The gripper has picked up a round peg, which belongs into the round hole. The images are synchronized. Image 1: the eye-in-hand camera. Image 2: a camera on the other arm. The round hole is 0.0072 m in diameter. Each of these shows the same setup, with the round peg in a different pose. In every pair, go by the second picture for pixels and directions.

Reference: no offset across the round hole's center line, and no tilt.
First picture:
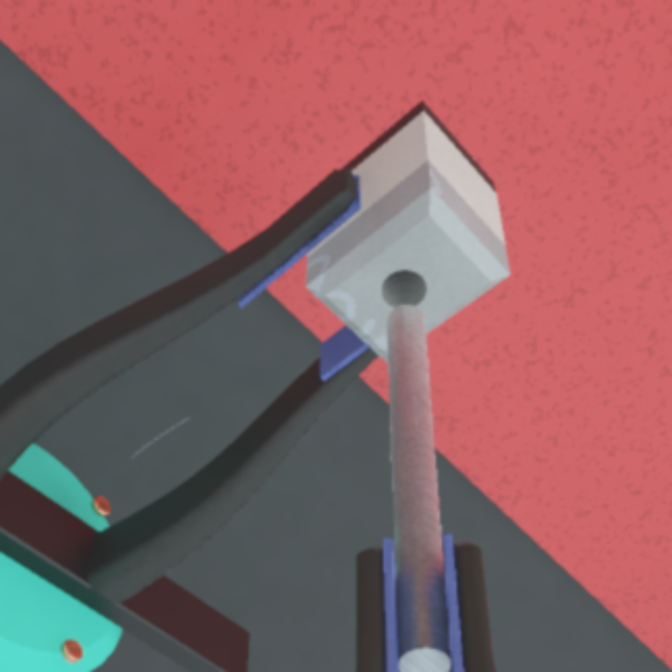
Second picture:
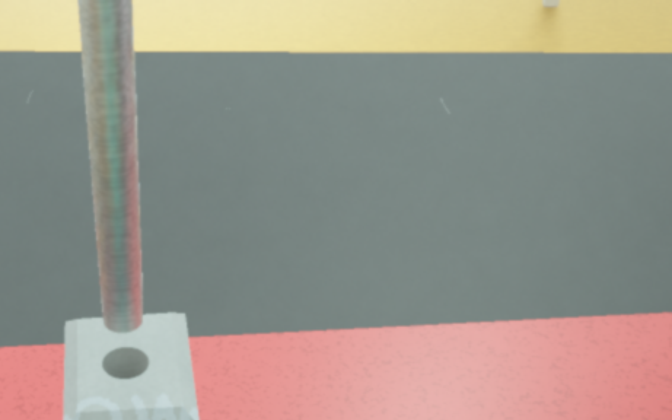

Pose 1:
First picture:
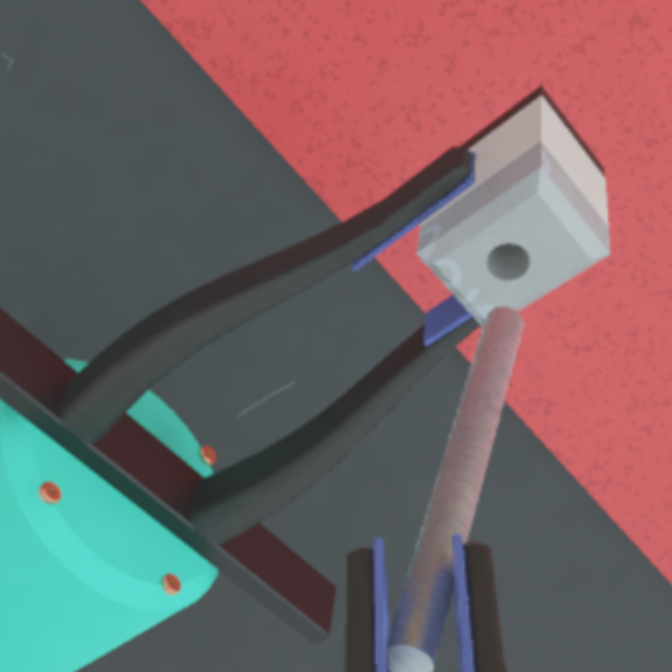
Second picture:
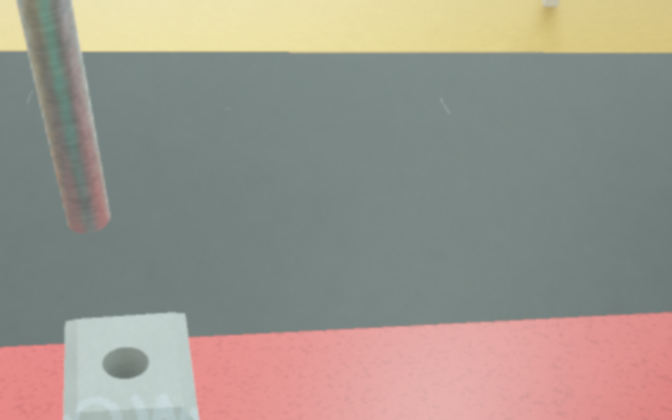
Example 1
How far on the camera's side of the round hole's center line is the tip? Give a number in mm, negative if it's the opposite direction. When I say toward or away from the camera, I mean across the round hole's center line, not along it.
-2.8

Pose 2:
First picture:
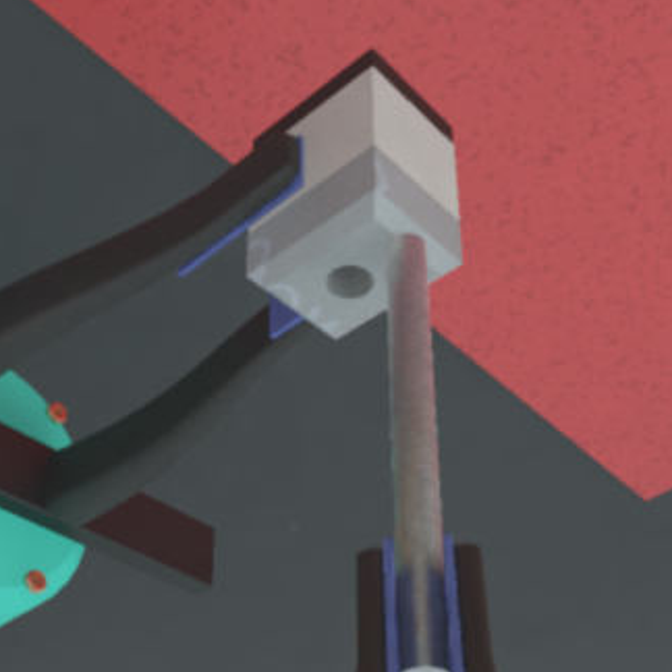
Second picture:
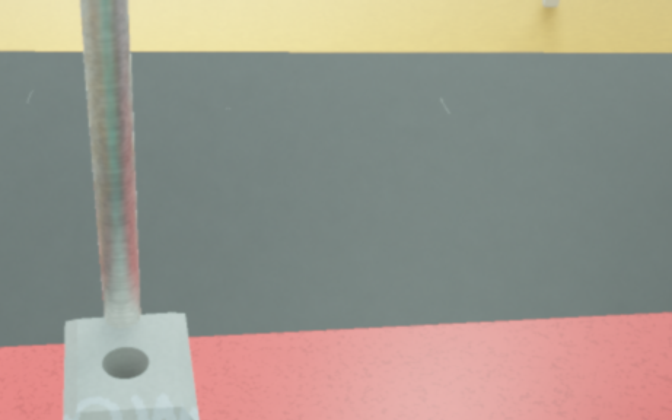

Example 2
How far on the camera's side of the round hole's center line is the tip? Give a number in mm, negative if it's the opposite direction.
-10.7

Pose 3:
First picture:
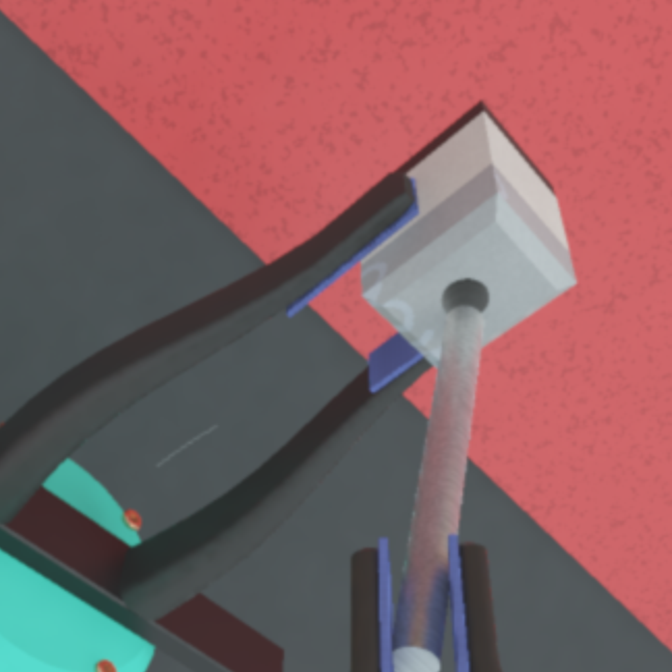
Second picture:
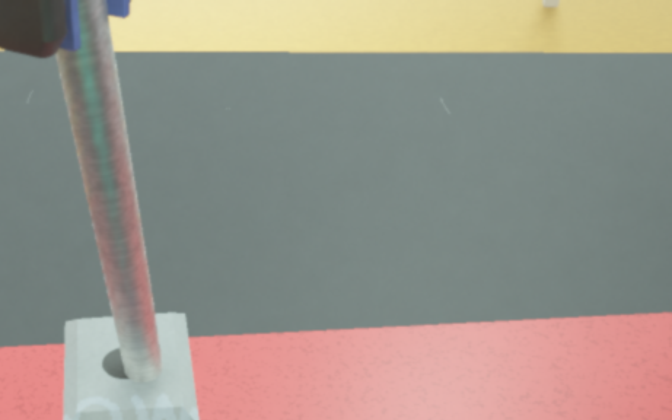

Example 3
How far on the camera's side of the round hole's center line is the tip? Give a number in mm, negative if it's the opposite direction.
2.2
